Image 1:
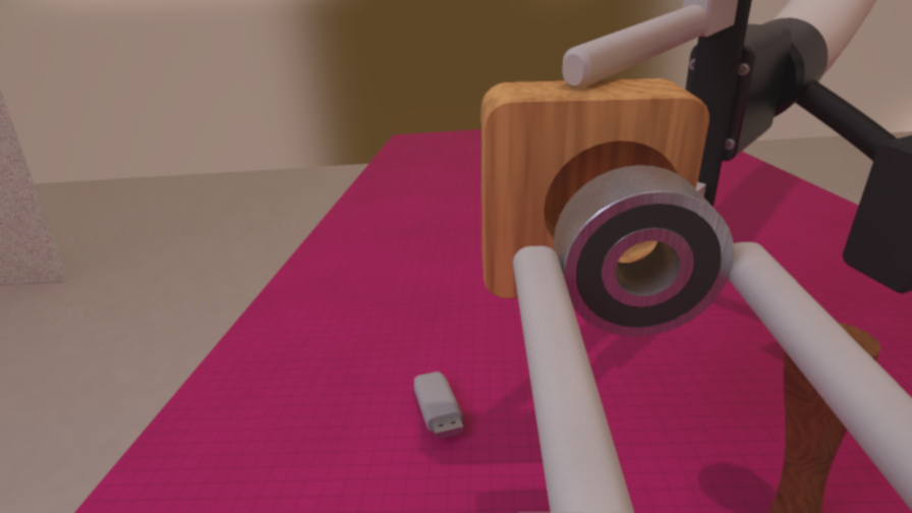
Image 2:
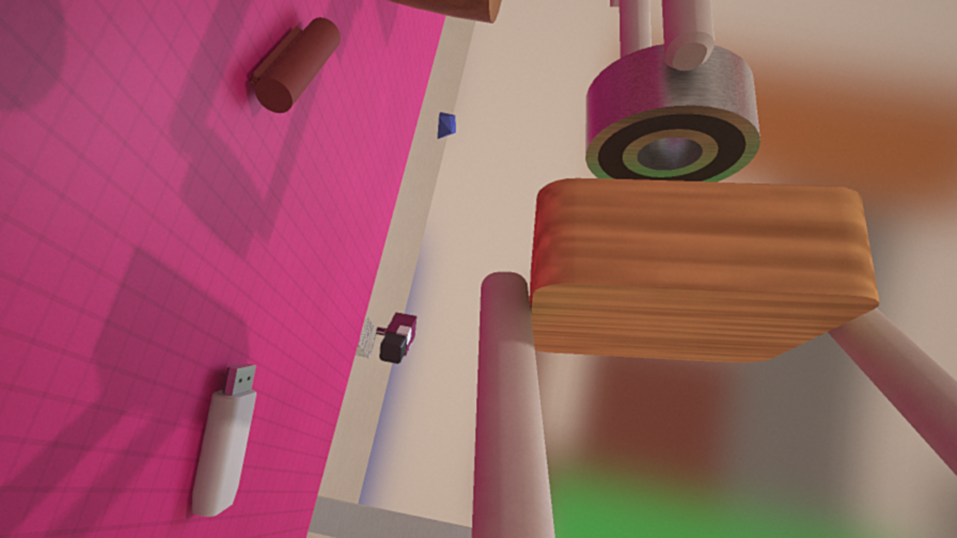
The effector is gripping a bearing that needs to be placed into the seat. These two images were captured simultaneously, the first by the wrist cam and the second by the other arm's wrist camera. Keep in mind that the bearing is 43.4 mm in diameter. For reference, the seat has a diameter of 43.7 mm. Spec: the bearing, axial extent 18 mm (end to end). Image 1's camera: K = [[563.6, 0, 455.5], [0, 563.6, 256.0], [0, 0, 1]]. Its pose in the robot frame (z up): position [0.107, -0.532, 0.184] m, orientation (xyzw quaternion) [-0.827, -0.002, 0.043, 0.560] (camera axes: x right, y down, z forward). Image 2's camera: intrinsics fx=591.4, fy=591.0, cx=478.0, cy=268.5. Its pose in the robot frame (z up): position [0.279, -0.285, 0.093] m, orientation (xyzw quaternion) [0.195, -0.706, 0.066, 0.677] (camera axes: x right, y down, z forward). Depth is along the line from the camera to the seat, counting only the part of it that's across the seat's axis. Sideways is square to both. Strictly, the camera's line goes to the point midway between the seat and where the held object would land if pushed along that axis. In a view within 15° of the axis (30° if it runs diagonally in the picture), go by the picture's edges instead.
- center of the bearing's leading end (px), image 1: [629, 237]
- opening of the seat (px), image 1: [612, 207]
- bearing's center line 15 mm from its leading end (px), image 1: [644, 263]
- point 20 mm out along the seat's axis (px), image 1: [628, 235]
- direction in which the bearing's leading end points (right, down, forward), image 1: [0.01, -0.48, 0.88]
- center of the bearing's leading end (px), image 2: [669, 154]
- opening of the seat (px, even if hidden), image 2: [673, 229]
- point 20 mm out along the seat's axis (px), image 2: [669, 159]
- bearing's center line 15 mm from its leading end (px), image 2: [666, 106]
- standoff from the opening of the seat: 21.5 mm
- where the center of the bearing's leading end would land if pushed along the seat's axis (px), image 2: [673, 229]
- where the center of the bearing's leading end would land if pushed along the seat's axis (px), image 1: [612, 207]
